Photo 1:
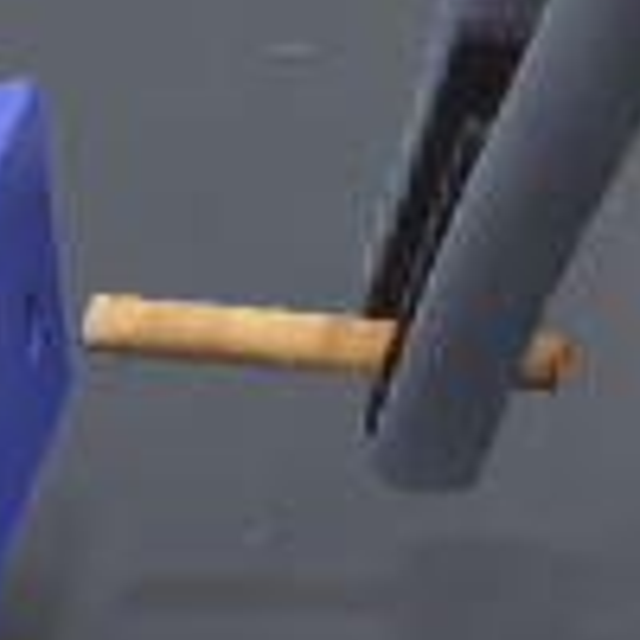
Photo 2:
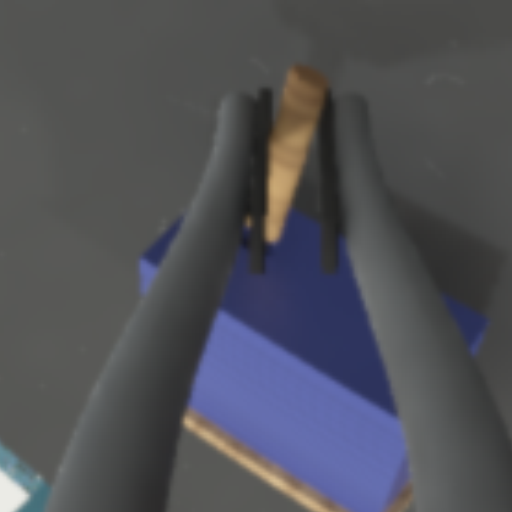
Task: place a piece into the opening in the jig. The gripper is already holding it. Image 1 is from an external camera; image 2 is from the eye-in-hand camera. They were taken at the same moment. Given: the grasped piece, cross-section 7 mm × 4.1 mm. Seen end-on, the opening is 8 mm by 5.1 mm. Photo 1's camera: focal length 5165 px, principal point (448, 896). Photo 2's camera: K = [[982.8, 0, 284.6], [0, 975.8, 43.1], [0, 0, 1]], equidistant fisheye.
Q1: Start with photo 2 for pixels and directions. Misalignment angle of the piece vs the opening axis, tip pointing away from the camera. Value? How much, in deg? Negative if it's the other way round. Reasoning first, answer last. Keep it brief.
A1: If it were straight, the piece would be seen about 38° from end-on
It's seen about 40° from end-on
Its rear end leans 40 - 38 = 2° away from the camera, so its tip points toward the camera
So: -2

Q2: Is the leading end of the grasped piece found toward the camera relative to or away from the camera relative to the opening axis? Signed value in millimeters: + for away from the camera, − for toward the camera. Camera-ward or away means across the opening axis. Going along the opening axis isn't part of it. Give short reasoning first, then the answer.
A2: Photo 2: tip at (262, 230), opening at (257, 242)
Photo 1: tip at (89, 322), opening at (32, 325)
Let g be the gap along the axis, d the offset away from photo 2's camera, and s the offset to the right in photo 2
s ≈ 0.8 mm
In photo 2 it looks 2.3 mm out along the axis: 0.6 g + 0.8 d = 2.3
In photo 1 it looks 4.9 mm out along the axis: 0.98 g + 0.14 d - 0.11 s = 4.9
Solving: g = 5.2 mm, d = -1.1 mm
So: -1.1

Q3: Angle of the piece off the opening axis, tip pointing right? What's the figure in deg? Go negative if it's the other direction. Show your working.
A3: Tip at (262, 230)
30 mm back along its center line: (295, 122)
If it were straight, that would be at (269, 122)
The difference has a component of 25.8 px right
At about 5.94 px/mm, that's 25.8 / 5.94 = 4.3 mm
Its rear end leans asin(4.3 / 30) = 8° that way, so its tip points left
So: -8

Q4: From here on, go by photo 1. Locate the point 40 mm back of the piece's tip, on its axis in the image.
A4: (549, 363)

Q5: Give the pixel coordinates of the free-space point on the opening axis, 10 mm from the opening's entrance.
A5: (146, 319)

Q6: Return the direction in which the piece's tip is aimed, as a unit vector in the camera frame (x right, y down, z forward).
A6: [-0.98, -0.10, 0.15]

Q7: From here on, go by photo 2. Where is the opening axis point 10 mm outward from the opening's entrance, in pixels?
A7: (259, 210)

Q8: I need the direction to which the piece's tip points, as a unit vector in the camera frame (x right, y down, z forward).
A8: [-0.20, 0.75, 0.63]

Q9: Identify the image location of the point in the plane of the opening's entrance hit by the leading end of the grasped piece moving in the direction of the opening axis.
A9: (261, 246)

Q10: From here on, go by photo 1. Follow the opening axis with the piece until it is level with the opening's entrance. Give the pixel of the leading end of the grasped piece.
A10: (29, 325)

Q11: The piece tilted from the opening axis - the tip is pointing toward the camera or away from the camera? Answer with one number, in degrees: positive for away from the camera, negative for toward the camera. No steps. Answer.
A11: 4

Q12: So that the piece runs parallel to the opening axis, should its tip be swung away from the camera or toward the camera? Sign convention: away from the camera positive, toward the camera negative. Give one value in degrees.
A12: -4
